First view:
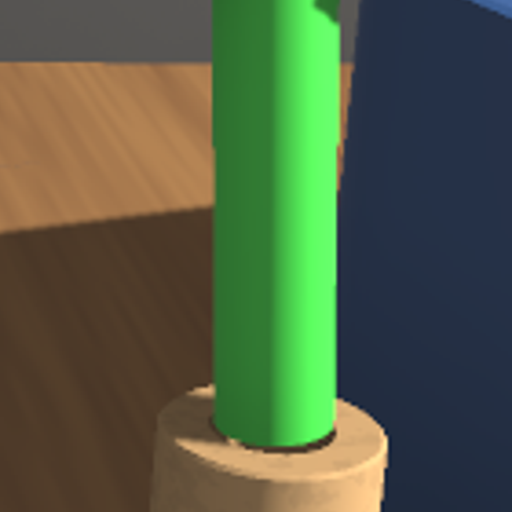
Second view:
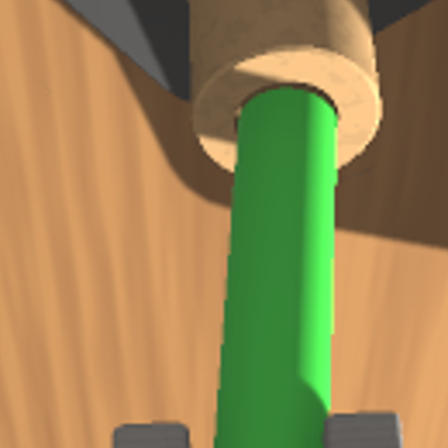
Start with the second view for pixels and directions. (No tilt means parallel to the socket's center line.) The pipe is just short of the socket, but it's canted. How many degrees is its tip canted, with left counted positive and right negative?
-5°

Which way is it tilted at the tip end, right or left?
right
